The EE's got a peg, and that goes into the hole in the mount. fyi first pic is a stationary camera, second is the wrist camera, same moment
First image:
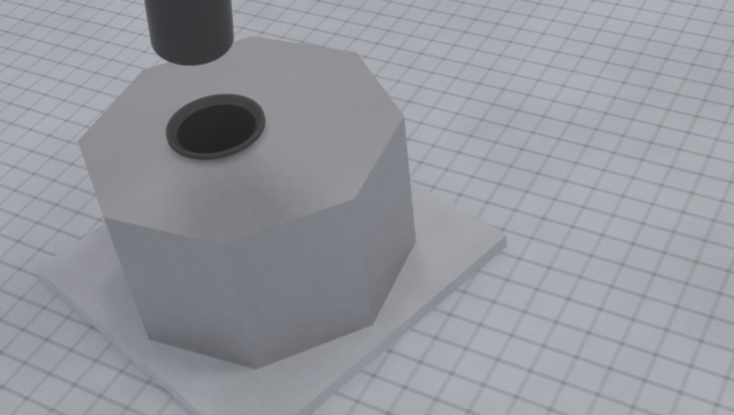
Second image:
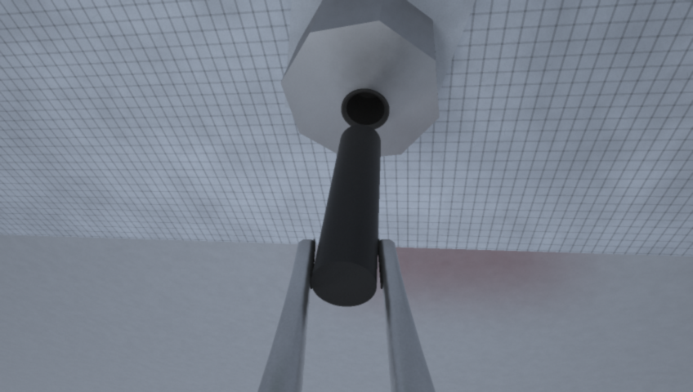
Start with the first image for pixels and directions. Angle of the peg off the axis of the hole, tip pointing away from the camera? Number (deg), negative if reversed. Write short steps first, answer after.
If it were straight, the peg would be seen about 58° from end-on
It's seen about 49° from end-on
Its back end leans 58 - 49 = 9° nearer to the camera, so its tip points further from the camera
So: +9
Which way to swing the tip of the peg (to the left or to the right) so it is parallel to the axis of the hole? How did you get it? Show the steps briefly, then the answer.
Tip at (192, 37)
10 mm back along its center line: (189, 10)
If it were straight, that would be at (185, 7)
The difference has a component of 3.5 px to the right
At about 3.56 px/mm, that's 3.5 / 3.56 = 1.0 mm
Its back end leans asin(1.0 / 10) = 6° that way, so its tip points to the left
So: Right
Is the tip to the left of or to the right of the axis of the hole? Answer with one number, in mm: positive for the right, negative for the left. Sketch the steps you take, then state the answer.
Tip at (192, 37), hole at (215, 123)
Gap along the axis ≈ 32.0 mm
Pushed straight in, it lands at (214, 123)
Its miss has a component of 0.9 px to the left
Scale that way ≈ 3.24 px/mm
Offset = 0.9 / 3.24 = 0.3 mm
So: -0.3
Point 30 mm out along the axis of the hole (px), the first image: (194, 43)
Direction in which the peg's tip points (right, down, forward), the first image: [-0.04, 0.63, 0.77]
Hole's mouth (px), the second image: (365, 111)
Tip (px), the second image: (360, 143)
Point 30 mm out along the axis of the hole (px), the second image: (360, 140)
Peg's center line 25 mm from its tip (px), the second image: (357, 165)
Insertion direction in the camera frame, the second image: [0.12, -0.72, 0.68]
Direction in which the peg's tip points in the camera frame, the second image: [0.08, -0.58, 0.81]
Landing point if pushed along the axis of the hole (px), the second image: (365, 111)
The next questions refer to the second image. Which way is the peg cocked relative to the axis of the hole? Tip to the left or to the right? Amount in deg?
1 degree left
